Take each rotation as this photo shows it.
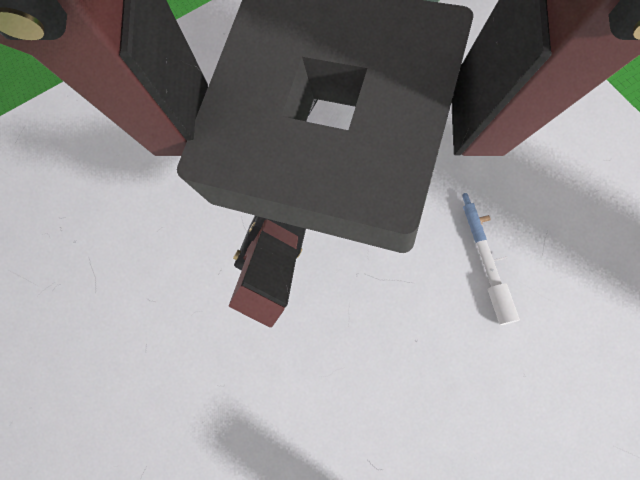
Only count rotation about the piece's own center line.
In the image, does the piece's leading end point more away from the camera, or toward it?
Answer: Away
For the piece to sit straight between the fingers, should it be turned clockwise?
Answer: No
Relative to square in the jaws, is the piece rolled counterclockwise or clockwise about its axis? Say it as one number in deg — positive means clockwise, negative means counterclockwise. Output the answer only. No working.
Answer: 17
